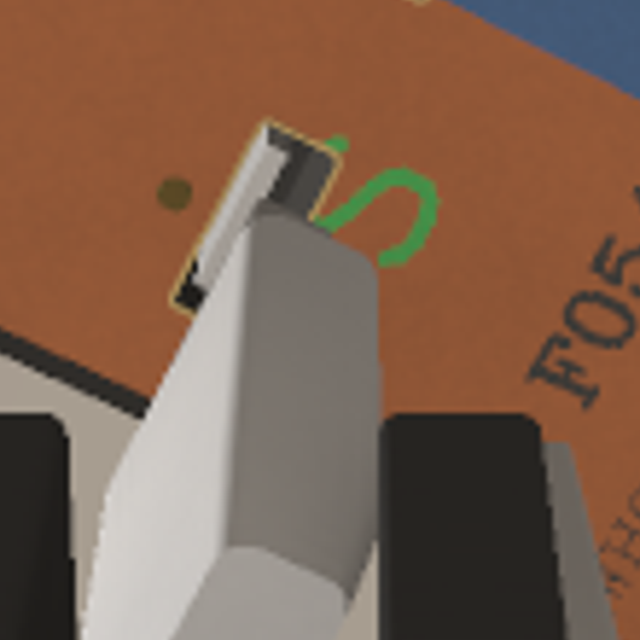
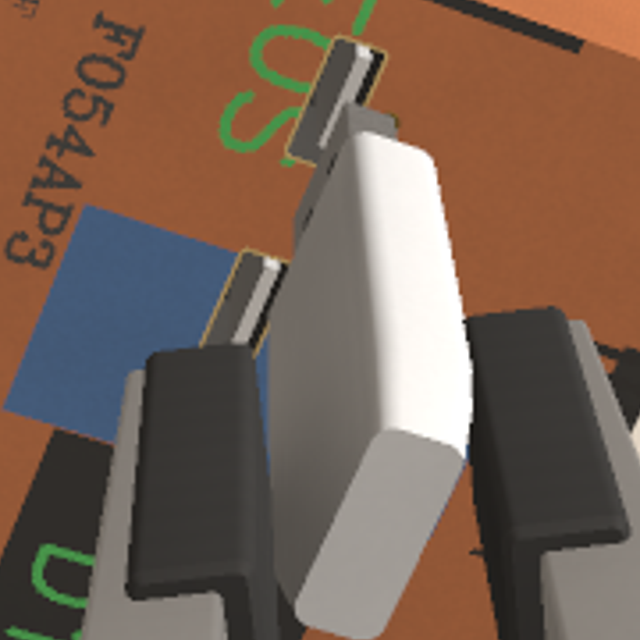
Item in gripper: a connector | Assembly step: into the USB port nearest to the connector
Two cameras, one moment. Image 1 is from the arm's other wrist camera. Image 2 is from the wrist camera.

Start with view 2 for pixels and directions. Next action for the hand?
It's lined up and straight, so slide it straight in.

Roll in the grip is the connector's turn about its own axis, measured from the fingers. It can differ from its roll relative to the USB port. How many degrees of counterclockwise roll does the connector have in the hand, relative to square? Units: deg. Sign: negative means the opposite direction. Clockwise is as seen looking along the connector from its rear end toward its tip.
-27
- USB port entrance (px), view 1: [254, 231]
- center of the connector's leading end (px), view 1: [247, 306]
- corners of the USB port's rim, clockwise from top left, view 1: [265, 122], [338, 159], [244, 336], [172, 302]
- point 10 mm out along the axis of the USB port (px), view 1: [249, 290]
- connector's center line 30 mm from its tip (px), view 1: [227, 534]
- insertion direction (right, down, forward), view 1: [0.00, -0.45, 0.89]
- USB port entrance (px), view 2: [335, 104]
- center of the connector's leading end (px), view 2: [342, 169]
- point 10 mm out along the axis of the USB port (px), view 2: [340, 155]
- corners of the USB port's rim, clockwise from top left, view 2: [336, 36], [386, 54], [334, 169], [286, 153]
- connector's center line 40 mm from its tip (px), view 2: [370, 462]
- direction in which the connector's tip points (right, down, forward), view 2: [-0.07, -0.31, 0.95]
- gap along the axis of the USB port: 12.5 mm
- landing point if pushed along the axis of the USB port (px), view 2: [336, 104]
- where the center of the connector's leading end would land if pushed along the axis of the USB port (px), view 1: [253, 231]
